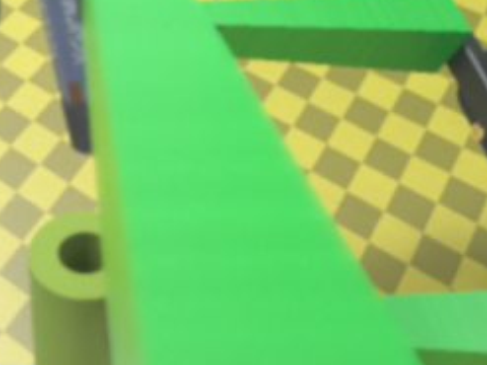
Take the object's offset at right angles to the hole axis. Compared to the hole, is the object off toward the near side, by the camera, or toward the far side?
Toward the near side, 7.6 mm.

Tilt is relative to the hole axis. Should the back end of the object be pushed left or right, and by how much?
Right, 9°

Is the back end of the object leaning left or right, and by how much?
Left, 9°

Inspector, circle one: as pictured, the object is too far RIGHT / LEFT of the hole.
Right

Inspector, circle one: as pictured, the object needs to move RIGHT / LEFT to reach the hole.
Left

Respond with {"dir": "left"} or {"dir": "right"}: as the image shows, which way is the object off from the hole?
{"dir": "right"}
